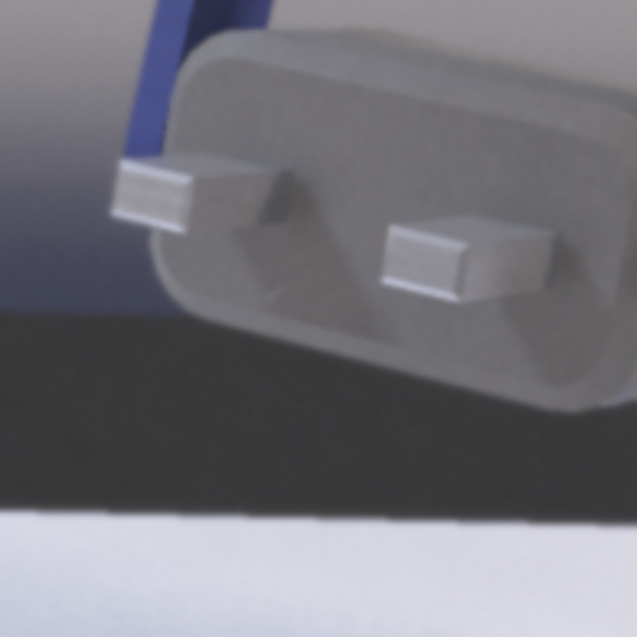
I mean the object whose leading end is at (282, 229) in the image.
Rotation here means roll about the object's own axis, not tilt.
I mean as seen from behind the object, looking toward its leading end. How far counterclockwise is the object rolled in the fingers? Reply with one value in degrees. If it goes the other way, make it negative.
6
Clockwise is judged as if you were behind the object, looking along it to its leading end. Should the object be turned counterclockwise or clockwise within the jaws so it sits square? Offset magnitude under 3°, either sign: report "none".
clockwise
